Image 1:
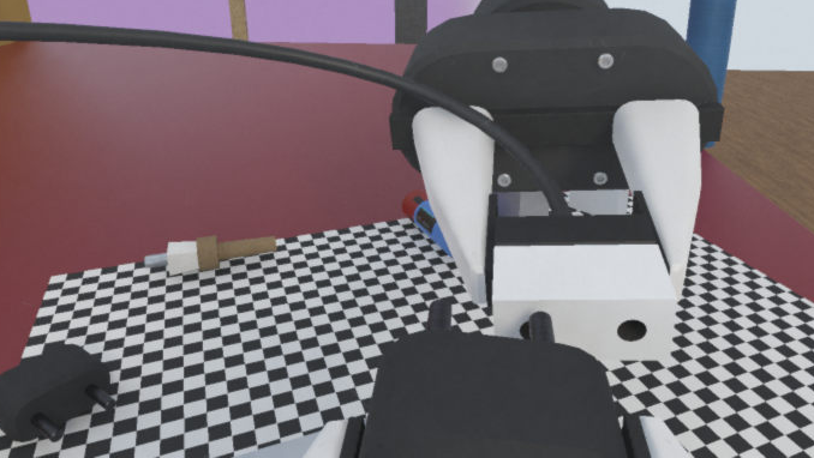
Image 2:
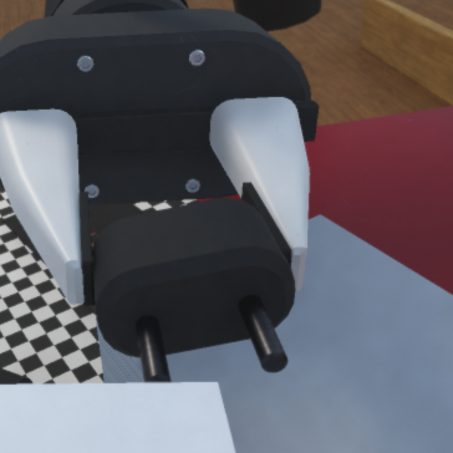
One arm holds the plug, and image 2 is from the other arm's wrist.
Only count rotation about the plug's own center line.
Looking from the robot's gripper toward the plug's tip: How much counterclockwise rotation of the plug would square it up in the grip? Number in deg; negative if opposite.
+10
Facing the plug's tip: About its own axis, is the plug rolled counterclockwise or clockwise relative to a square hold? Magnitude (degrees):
10 degrees counterclockwise
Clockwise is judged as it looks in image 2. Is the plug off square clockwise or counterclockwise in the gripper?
counterclockwise
